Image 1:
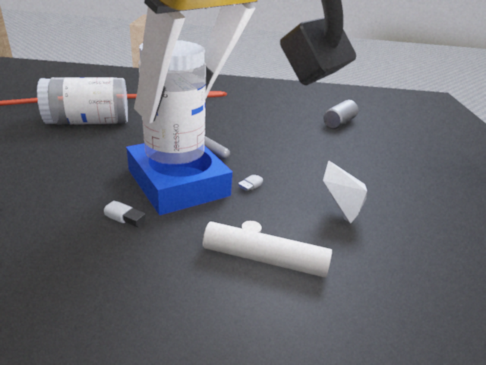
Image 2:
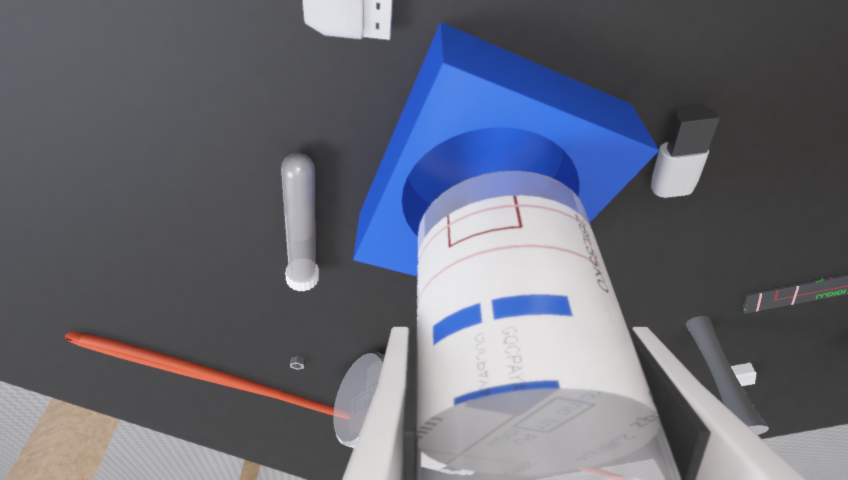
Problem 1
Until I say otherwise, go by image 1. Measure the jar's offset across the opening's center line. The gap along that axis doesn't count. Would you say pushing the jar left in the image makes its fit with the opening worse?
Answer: Yes
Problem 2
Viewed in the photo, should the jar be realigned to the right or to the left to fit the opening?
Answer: Right
